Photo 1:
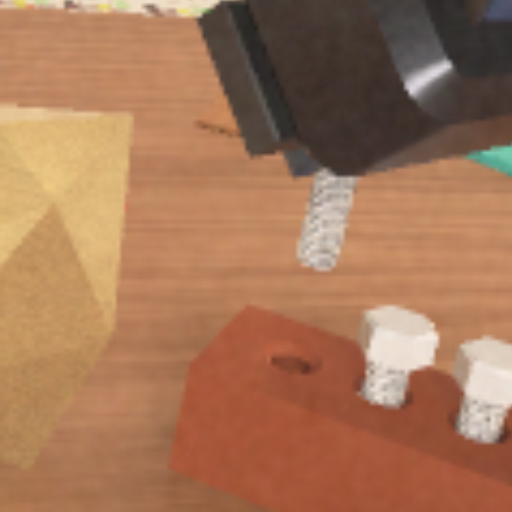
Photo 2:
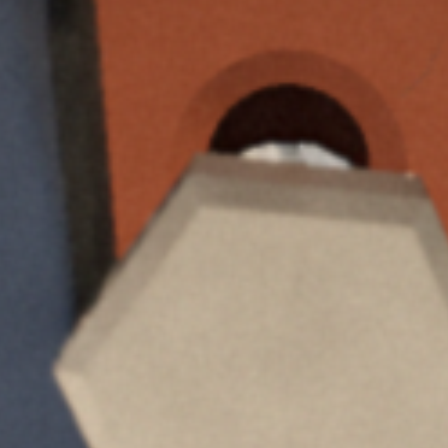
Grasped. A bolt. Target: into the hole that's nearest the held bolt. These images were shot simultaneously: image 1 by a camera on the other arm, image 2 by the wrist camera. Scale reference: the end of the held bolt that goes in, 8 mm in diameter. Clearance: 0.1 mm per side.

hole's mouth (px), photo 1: [292, 357]
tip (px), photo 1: [315, 260]
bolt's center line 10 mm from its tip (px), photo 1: [327, 212]
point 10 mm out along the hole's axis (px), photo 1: [303, 312]
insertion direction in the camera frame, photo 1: [-0.15, 0.92, 0.36]
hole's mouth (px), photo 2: [287, 173]
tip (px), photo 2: [286, 236]
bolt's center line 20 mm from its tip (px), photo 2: [287, 318]
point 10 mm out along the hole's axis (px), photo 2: [288, 201]
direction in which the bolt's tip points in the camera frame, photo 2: [0.00, -0.33, 0.94]
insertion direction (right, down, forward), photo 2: [0.00, -0.34, 0.94]
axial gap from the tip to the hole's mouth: 21.1 mm
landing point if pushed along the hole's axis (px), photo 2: [286, 172]
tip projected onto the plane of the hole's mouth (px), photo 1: [292, 357]
